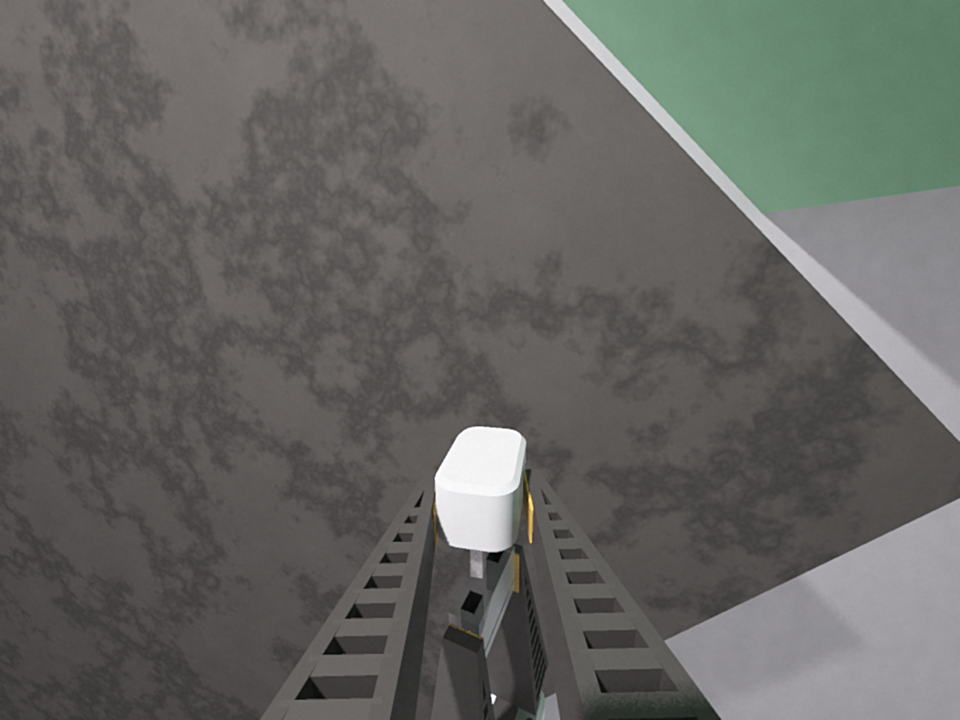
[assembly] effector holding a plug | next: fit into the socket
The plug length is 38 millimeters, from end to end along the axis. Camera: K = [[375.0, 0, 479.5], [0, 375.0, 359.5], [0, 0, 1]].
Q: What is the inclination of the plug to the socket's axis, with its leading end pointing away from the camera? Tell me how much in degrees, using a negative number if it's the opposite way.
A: -5
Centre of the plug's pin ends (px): (484,547)
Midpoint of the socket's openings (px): (484,576)
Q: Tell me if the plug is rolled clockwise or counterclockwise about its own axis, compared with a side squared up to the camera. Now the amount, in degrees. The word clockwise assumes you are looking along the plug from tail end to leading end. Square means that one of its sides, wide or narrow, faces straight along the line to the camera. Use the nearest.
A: 10° clockwise
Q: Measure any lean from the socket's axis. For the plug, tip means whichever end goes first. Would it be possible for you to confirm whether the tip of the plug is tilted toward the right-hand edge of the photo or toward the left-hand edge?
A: It is tilted toward the left-hand edge.
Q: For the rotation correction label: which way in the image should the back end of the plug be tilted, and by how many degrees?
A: Left, 2°
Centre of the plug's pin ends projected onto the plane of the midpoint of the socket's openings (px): (485,575)
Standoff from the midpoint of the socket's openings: 13.4 mm
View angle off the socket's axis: 41°
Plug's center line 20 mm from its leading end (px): (484,498)
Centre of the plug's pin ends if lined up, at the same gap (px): (483,548)
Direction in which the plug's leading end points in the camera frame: [0.00, 0.97, 0.24]
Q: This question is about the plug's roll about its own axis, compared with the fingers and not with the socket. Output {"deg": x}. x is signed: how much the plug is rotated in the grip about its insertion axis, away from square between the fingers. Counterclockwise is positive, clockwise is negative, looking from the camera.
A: {"deg": -11}
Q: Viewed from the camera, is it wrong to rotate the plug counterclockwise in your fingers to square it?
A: No
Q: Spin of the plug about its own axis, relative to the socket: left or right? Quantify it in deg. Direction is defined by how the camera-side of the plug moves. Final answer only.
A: 13° right
